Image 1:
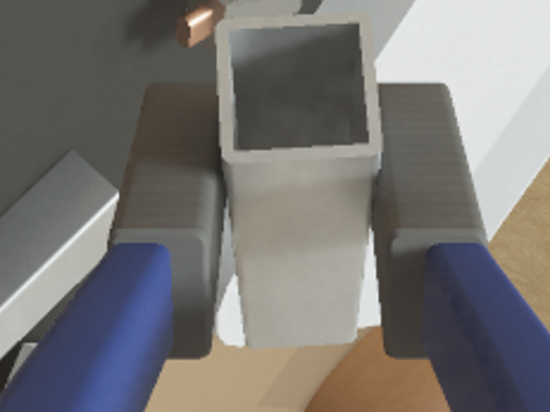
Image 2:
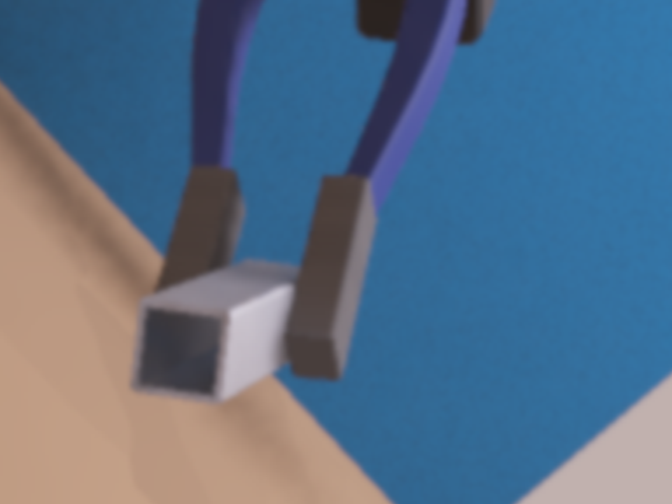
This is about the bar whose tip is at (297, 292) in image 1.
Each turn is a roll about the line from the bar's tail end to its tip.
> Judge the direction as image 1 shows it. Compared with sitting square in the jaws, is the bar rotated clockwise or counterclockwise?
counterclockwise
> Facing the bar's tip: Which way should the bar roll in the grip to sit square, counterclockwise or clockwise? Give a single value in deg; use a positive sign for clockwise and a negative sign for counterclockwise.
-3.6
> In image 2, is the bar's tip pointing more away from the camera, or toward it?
toward
